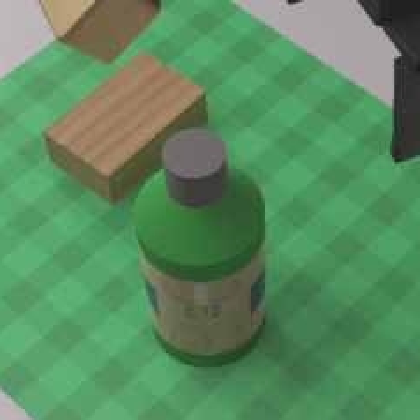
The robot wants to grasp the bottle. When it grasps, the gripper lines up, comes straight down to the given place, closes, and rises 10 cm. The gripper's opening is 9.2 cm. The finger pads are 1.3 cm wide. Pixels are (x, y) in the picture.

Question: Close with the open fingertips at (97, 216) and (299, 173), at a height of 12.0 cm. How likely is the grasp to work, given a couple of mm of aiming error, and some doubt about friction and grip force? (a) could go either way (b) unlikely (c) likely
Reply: c
